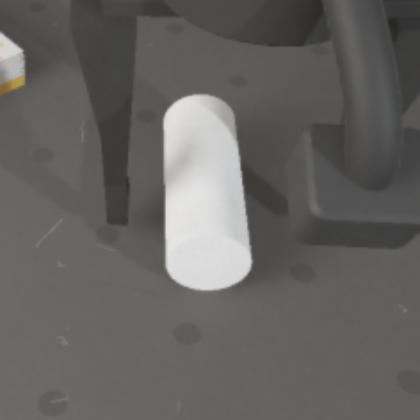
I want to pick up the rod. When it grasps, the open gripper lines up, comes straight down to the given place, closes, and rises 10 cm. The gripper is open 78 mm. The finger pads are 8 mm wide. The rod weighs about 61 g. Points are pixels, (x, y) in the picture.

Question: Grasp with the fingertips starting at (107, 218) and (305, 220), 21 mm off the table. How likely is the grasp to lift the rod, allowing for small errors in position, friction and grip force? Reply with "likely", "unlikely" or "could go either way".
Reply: could go either way
